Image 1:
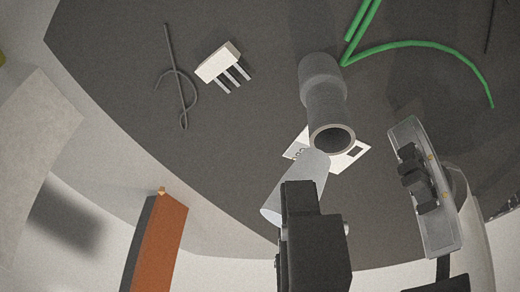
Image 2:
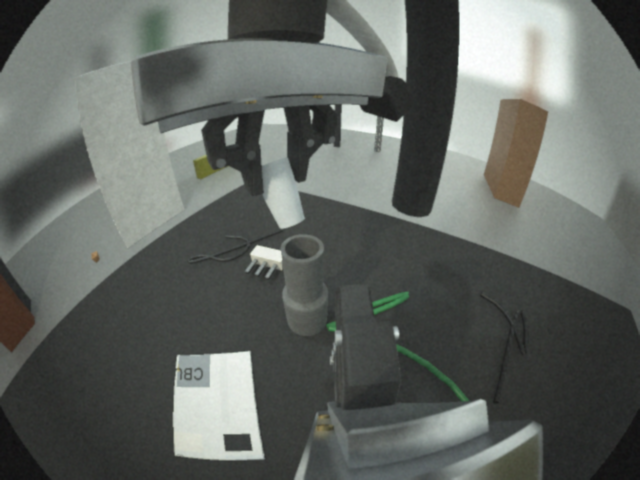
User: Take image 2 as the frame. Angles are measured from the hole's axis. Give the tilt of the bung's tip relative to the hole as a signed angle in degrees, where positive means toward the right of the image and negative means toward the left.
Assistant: +16°
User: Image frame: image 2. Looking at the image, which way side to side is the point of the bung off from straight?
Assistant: Right
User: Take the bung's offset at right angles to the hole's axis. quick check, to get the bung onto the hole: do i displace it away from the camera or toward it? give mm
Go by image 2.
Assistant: toward the camera, 8.7 mm
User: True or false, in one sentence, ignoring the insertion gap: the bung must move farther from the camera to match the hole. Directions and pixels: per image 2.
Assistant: False, it must not move farther from the camera.
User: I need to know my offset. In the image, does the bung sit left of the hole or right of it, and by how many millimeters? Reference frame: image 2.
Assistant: Left of it, 5.1 mm
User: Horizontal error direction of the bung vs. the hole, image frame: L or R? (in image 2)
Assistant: L
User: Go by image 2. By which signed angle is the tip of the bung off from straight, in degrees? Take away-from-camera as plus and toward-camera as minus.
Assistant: -21°
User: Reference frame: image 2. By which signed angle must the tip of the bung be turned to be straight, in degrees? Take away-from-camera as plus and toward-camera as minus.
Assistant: +21°
